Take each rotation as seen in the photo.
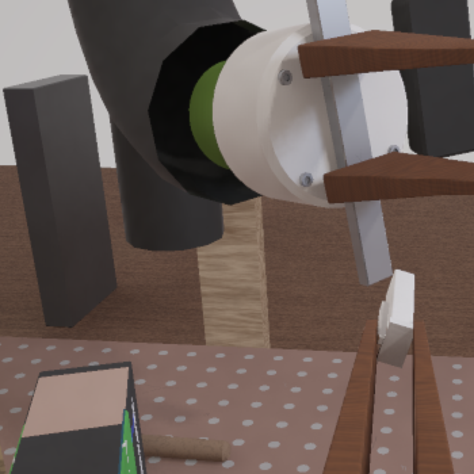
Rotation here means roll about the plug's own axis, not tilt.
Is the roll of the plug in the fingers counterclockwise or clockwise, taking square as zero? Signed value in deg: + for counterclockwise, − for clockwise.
-17
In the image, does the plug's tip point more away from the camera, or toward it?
Away
